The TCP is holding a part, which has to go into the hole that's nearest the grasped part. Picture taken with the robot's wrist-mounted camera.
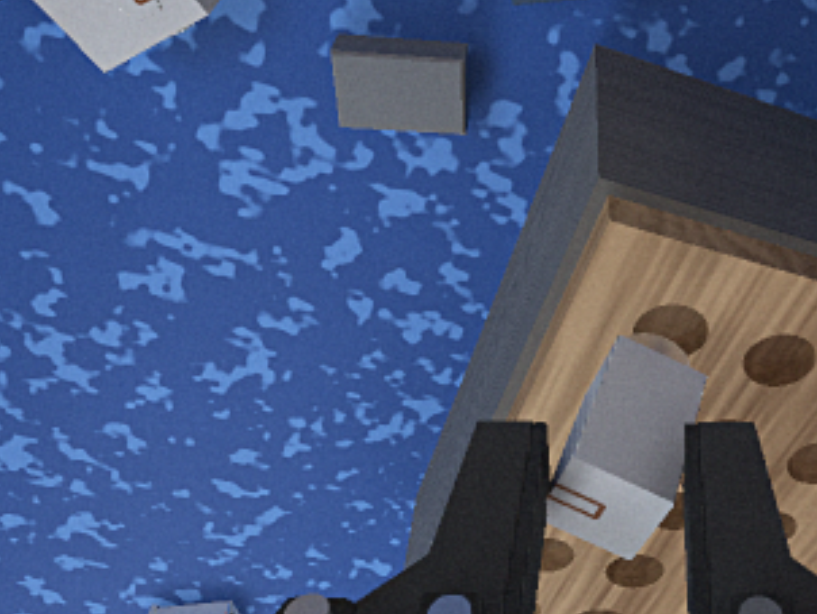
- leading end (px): (652, 362)
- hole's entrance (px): (670, 332)
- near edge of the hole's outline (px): (668, 304)
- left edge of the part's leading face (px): (615, 358)
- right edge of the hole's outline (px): (708, 329)
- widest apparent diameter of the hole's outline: 76 px
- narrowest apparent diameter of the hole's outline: 55 px
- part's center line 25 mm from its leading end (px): (611, 485)
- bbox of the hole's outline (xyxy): [632, 304, 708, 359]
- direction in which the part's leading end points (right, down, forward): [0.23, -0.60, 0.76]
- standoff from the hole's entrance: 11 mm
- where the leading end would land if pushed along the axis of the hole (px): (648, 316)
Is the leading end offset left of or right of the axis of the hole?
left
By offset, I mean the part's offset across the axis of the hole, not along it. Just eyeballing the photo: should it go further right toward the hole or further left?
It should go further right.
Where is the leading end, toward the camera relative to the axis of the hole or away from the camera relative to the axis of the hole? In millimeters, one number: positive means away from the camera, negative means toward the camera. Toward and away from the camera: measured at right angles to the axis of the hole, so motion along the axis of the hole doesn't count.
-4
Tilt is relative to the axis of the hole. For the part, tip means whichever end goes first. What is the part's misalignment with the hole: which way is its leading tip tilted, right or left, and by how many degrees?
Right, 16 degrees
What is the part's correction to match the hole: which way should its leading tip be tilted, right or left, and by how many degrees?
Left, 16 degrees
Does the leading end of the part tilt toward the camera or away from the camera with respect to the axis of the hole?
away
